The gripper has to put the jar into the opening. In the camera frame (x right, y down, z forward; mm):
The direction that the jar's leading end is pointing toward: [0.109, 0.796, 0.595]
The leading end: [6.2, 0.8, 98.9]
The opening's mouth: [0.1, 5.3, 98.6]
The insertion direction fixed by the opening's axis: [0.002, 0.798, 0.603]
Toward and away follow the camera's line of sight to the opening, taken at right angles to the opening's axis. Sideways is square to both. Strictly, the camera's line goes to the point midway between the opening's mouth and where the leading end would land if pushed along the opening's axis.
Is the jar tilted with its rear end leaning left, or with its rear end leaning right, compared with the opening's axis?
left
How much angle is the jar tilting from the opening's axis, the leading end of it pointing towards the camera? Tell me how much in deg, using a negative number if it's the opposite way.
0
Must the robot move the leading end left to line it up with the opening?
yes
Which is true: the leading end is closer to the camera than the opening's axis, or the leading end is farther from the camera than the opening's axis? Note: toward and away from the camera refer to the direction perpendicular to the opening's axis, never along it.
farther
